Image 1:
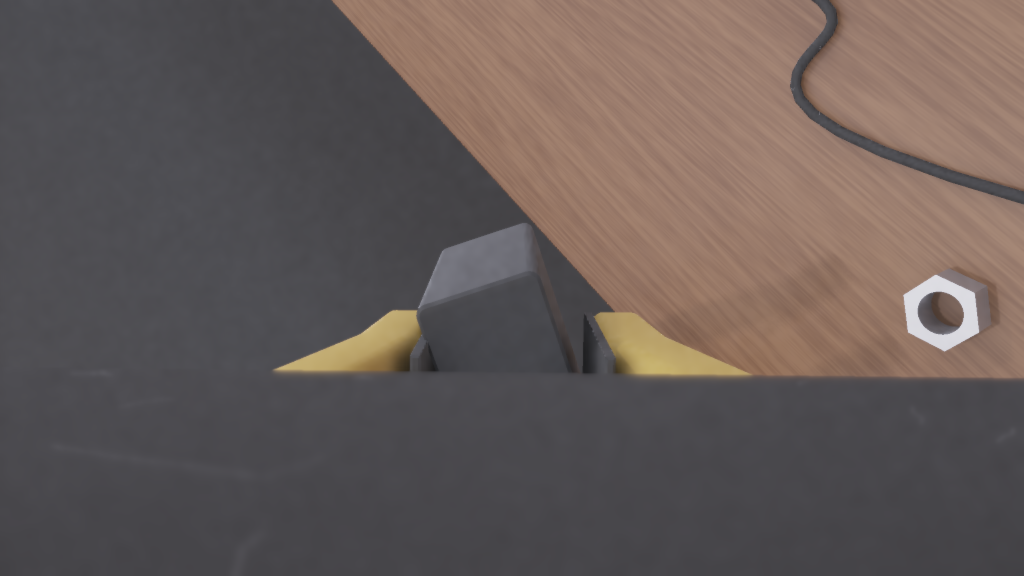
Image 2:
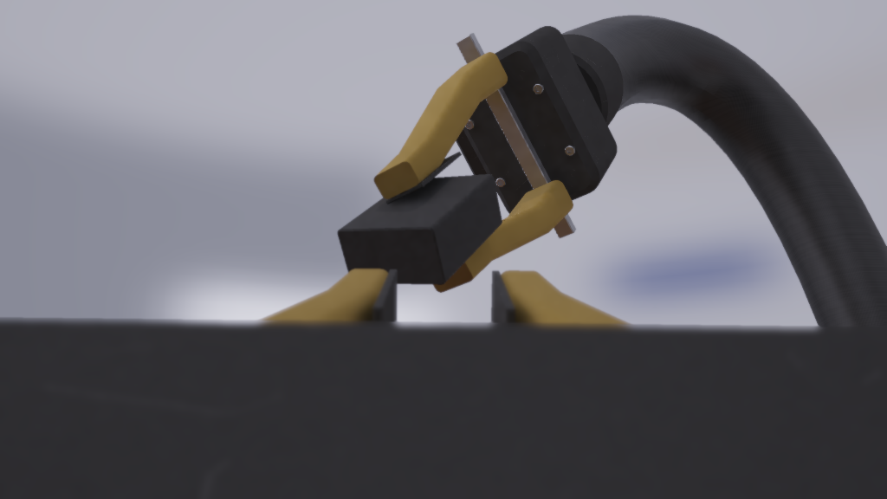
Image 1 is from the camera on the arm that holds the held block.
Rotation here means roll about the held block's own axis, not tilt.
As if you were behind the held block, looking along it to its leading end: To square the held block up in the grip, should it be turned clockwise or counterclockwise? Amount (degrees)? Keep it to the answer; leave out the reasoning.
clockwise, 19°
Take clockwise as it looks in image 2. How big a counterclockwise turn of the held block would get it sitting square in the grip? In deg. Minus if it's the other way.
+19
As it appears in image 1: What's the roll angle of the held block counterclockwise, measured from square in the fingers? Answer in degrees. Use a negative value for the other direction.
+19
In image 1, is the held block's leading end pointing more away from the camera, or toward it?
away
